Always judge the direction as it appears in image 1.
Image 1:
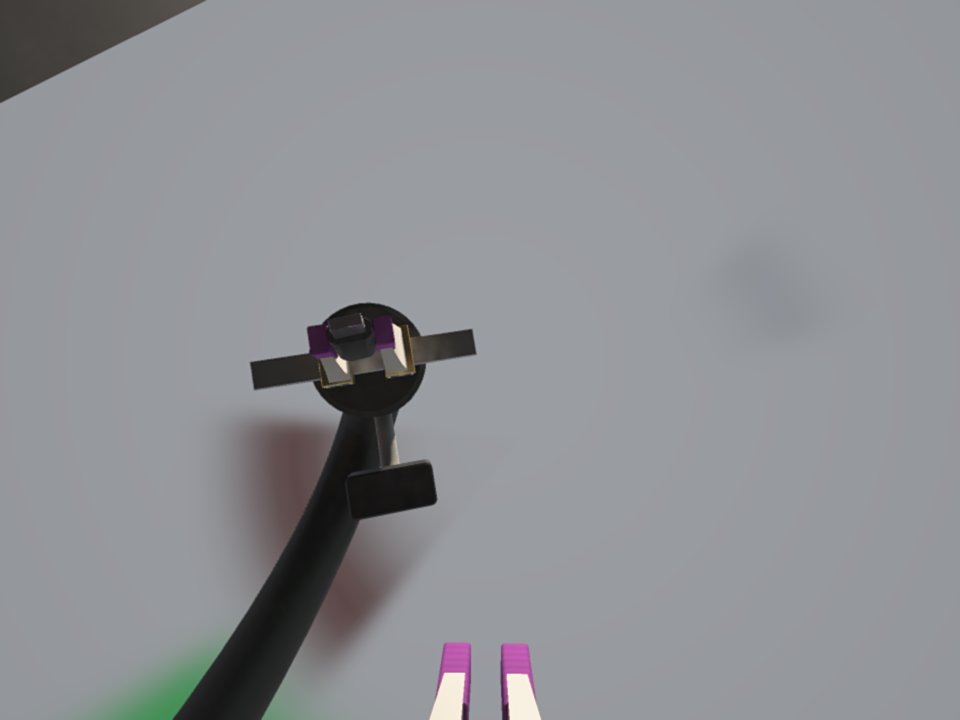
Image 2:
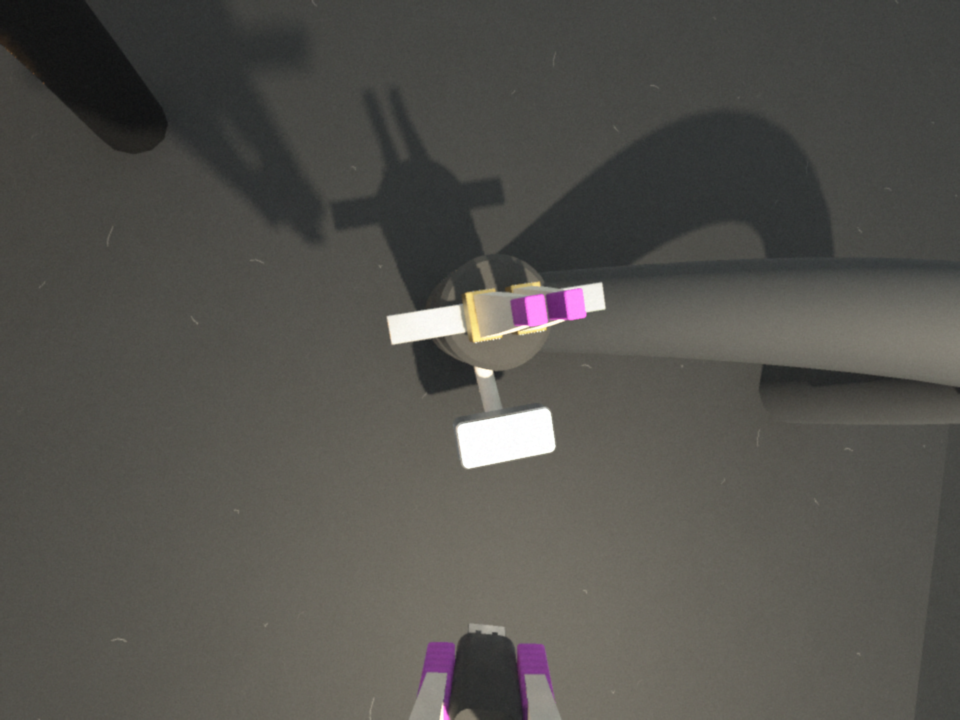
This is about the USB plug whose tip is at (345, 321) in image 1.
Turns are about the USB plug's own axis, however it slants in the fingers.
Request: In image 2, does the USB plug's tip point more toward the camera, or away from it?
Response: Away
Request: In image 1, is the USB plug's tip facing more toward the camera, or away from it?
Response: Toward
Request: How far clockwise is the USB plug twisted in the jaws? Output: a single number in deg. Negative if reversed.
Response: -5
